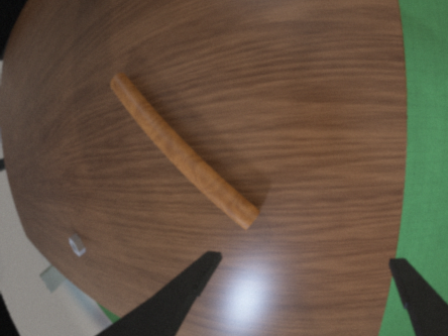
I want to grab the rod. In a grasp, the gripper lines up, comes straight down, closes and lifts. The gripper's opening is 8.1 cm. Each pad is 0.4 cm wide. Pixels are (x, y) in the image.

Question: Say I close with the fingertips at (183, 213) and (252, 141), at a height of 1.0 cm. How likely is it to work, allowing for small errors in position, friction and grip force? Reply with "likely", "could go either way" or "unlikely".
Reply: could go either way
